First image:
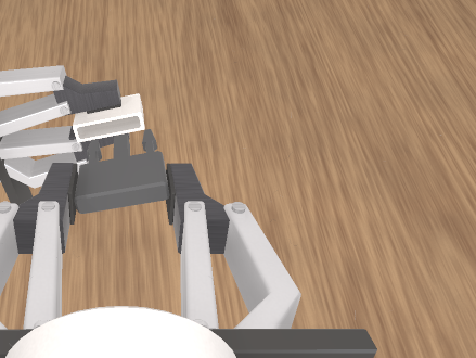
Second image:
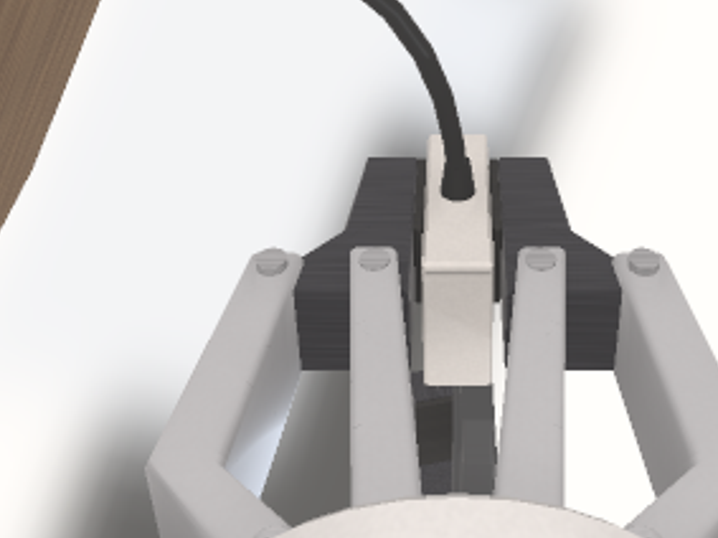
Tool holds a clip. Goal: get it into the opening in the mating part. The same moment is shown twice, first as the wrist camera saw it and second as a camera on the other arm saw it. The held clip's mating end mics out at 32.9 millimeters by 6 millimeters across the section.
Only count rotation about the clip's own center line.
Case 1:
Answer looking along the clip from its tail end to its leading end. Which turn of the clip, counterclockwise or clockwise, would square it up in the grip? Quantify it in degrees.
clockwise, 12°
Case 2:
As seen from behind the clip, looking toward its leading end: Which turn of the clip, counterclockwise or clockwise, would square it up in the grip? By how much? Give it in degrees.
clockwise, 12°
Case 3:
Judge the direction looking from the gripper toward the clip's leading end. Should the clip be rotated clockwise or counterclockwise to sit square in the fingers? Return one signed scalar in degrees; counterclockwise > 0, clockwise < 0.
-12
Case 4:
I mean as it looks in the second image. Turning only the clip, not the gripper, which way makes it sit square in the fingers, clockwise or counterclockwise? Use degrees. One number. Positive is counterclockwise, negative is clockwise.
12
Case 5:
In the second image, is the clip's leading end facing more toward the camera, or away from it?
toward
